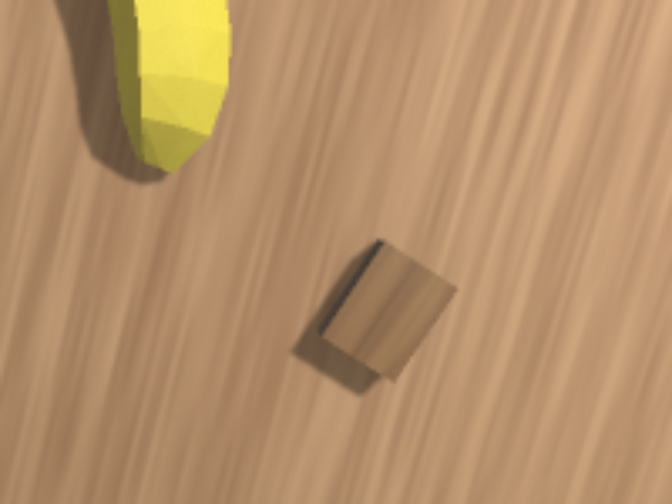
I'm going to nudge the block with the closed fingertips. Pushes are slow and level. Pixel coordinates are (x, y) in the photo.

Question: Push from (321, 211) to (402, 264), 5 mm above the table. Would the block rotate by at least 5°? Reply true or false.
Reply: true

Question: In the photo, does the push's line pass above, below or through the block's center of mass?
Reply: Above it

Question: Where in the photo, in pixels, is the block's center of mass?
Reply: (385, 309)

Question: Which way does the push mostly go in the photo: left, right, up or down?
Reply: right
